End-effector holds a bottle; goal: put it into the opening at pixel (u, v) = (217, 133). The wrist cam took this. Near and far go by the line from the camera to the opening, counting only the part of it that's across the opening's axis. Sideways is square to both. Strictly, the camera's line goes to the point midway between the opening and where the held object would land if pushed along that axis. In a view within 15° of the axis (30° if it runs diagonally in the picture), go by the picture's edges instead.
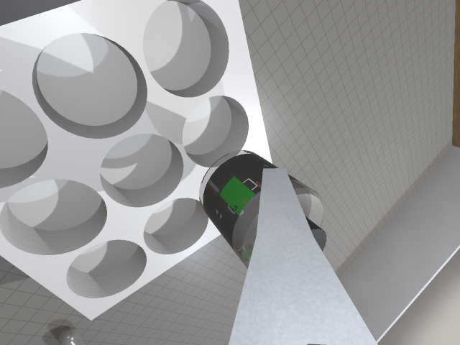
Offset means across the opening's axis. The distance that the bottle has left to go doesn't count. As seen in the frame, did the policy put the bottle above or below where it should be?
Below
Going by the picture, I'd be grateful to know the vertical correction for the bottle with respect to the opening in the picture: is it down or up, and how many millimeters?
Up, 20.8 mm
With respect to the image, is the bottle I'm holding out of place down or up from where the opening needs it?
down
